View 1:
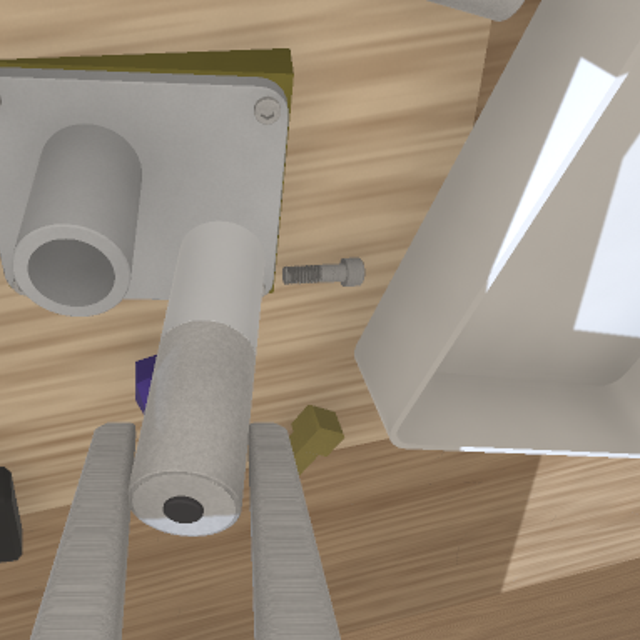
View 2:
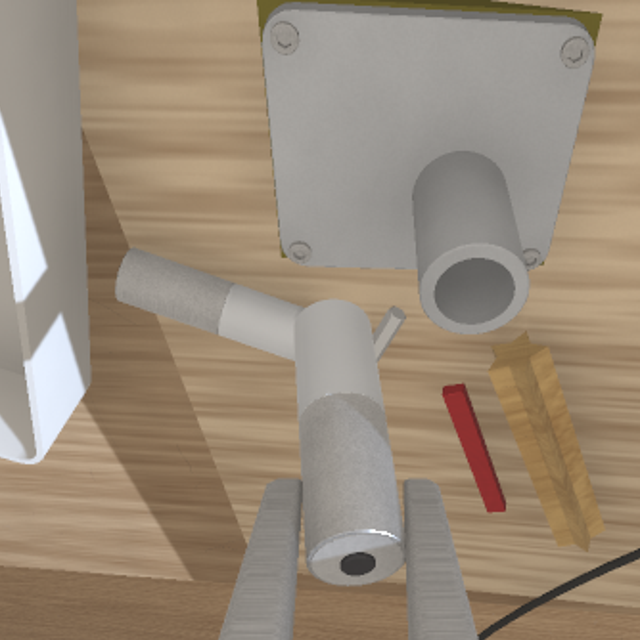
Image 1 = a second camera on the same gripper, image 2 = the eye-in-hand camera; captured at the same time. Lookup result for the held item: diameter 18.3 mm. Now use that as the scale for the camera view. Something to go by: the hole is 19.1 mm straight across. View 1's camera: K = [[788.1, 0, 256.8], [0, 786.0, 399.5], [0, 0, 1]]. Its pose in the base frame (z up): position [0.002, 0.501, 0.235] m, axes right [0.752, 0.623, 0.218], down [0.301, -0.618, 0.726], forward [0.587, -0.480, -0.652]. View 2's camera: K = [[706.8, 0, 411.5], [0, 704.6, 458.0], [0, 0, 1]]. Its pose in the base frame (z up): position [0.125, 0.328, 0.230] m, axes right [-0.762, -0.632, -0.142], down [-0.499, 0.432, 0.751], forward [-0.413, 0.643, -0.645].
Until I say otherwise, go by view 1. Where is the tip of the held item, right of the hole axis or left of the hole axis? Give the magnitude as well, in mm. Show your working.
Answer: Tip at (222, 255), hole at (71, 274)
Gap along the axis ≈ 3.9 mm
Pushed straight in, it lands at (222, 245)
Its miss has a component of 147.4 px right
Scale that way ≈ 4.6 px/mm
Offset = 147.4 / 4.6 = 32.0 mm
=> right, 32.0 mm

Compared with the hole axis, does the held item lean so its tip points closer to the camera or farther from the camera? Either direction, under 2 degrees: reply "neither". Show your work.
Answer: Tip at (222, 255)
50 mm back along its center line: (195, 434)
If it were straight, that would be at (225, 434)
The difference has a component of 3.7 px farther from the camera
At about 3.8 px/mm, that's 3.7 / 3.8 = 1.0 mm
Its back end leans asin(1.0 / 50) = 1° that way, so its tip points closer to the camera
=> neither

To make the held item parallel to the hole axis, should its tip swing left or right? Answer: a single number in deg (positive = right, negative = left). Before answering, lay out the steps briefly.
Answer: Tip at (222, 255)
50 mm back along its center line: (195, 434)
If it were straight, that would be at (225, 434)
The difference has a component of 29.4 px left
At about 5.82 px/mm, that's 29.4 / 5.82 = 5.1 mm
Its back end leans asin(5.1 / 50) = 6° that way, so its tip points right
=> -6

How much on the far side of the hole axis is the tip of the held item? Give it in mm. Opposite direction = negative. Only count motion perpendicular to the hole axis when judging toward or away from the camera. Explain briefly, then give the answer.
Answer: View 1: tip at (222, 255), hole at (71, 274)
View 2: tip at (332, 329), hole at (474, 292)
Let g be the gap along the axis, d the offset away from view 1's camera, and s the offset to the right in view 1
s ≈ 32.0 mm
In view 1 it looks -10.7 mm out along the axis: 0.64 g + 0.76 d - 0.11 s = -10.7
In view 2 it looks 2.6 mm out along the axis: 0.61 g - 0.74 d - 0.29 s = 2.6
Solving: g = 4.0 mm, d = -12.8 mm
=> -12.8
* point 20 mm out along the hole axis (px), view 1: (59, 335)
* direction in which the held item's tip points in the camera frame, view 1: [0.06, -0.74, 0.67]
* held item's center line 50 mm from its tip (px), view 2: (350, 495)
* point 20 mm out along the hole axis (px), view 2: (483, 349)
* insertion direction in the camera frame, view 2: [-0.04, -0.77, 0.64]
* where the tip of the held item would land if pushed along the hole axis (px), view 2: (333, 319)

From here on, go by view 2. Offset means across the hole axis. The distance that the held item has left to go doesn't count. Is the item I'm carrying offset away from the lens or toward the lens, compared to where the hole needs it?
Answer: It's offset away from the lens.
